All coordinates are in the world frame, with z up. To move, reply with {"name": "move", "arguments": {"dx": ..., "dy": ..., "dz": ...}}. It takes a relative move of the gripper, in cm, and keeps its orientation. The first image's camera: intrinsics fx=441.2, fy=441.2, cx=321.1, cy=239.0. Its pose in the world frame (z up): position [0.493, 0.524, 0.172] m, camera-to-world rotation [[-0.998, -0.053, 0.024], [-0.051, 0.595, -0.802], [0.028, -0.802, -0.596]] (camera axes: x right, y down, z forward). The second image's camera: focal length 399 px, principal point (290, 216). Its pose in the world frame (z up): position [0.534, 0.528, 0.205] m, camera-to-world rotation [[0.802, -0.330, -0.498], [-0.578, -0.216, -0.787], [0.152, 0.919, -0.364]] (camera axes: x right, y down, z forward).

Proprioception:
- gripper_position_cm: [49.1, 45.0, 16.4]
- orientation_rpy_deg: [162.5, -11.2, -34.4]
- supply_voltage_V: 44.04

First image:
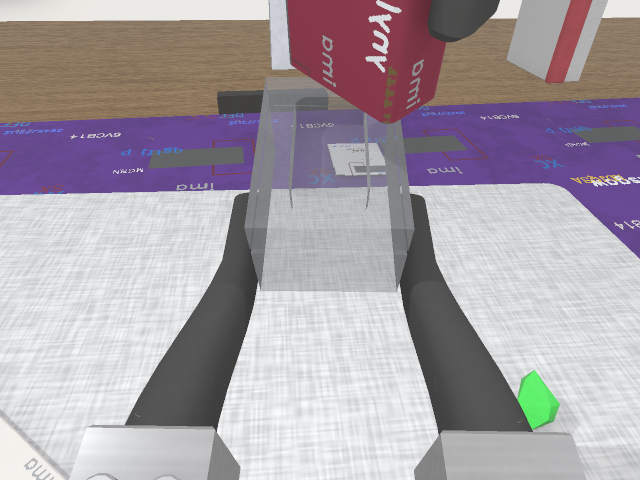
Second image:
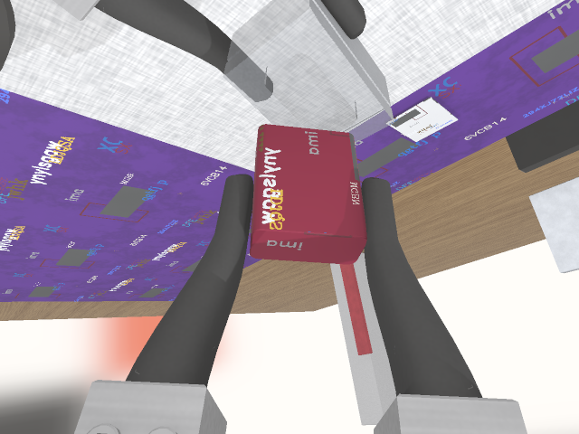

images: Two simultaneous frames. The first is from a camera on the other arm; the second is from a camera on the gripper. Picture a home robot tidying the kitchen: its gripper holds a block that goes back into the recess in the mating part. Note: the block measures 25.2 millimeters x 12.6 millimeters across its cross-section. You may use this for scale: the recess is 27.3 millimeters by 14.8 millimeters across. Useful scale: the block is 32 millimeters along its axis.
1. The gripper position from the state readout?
[49.1, 45.0, 16.4]
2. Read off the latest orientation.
[162.5, -11.2, -34.4]
